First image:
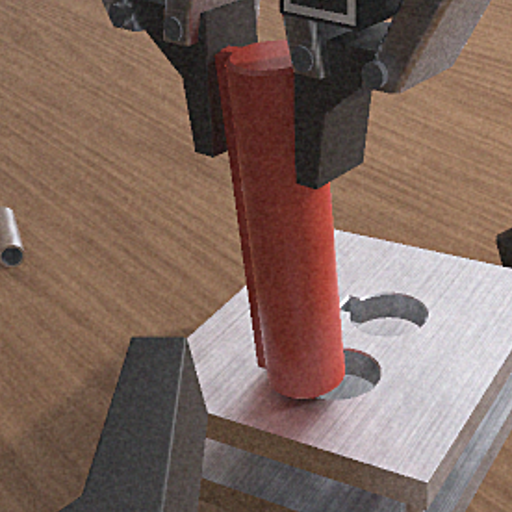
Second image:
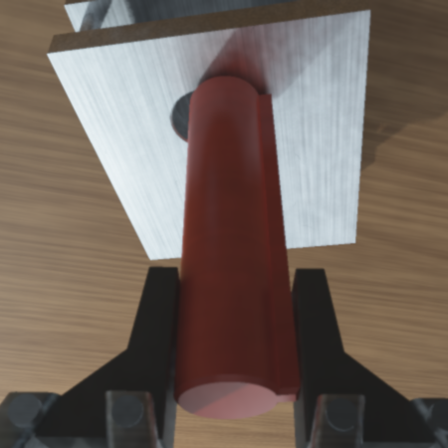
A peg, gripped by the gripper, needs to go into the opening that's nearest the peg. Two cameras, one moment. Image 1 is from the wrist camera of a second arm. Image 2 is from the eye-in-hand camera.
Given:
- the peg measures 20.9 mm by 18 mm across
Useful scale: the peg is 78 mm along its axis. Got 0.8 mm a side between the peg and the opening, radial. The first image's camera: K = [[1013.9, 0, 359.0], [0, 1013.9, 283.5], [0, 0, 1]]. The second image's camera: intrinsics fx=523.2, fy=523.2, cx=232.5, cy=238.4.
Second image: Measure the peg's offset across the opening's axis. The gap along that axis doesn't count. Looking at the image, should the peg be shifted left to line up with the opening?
Yes

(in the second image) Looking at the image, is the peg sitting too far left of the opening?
No

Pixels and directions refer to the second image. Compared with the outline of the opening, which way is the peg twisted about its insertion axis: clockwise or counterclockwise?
It's twisted clockwise.

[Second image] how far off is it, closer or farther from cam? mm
closer, 6.3 mm

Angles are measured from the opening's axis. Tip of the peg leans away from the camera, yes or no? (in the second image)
Yes
